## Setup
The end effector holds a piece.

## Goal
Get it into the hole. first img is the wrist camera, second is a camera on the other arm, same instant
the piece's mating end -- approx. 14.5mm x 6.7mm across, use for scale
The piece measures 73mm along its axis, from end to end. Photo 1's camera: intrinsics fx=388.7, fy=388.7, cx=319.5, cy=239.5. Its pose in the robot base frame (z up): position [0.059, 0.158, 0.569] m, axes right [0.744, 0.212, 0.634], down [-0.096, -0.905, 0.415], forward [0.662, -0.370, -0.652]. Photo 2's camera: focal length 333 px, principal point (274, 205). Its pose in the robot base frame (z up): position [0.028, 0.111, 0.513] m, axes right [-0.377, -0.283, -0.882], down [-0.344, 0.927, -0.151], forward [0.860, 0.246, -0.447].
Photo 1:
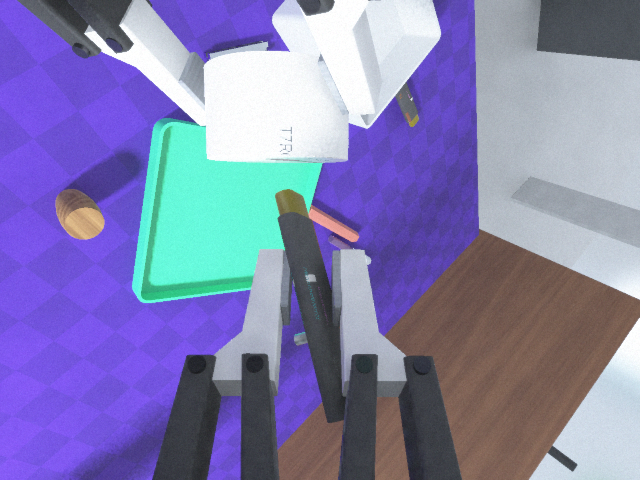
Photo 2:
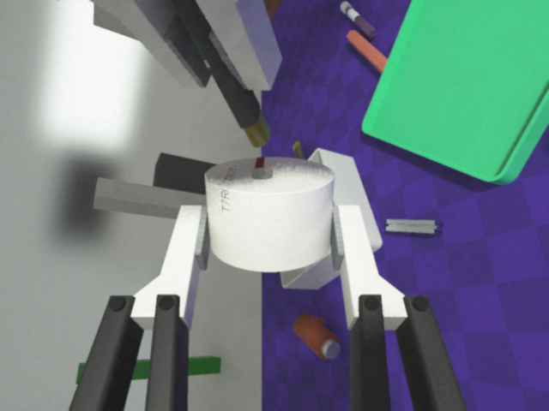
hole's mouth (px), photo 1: (283, 159)
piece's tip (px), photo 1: (289, 195)
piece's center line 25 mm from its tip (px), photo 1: (306, 263)
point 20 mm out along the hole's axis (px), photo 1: (283, 218)
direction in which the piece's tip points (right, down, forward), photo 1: [-0.25, -0.93, 0.26]
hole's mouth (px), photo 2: (262, 173)
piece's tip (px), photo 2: (261, 137)
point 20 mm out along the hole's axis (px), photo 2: (261, 117)
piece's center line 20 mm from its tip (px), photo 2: (235, 87)
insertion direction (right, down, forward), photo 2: [0.00, 0.93, 0.37]
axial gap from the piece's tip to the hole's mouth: 12 mm
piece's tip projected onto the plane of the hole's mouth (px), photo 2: (262, 170)
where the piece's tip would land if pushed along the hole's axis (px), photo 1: (289, 160)
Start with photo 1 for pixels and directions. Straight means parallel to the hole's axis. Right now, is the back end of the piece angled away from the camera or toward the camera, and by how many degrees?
Toward the camera, 25 degrees
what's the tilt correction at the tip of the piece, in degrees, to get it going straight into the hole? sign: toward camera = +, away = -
+25°
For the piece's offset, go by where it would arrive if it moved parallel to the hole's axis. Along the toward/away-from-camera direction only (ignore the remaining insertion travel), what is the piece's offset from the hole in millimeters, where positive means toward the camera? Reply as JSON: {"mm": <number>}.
{"mm": -3}
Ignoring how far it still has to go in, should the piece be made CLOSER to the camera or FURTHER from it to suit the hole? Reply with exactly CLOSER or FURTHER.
CLOSER
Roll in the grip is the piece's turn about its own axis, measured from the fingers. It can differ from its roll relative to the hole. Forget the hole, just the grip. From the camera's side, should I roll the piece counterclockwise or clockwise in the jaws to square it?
clockwise
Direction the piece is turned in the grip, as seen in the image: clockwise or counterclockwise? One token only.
counterclockwise
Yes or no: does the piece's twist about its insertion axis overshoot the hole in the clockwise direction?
Yes
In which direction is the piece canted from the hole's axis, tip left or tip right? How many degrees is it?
13° left
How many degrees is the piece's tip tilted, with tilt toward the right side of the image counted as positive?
-13°
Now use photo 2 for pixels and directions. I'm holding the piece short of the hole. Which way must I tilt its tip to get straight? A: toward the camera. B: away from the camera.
A
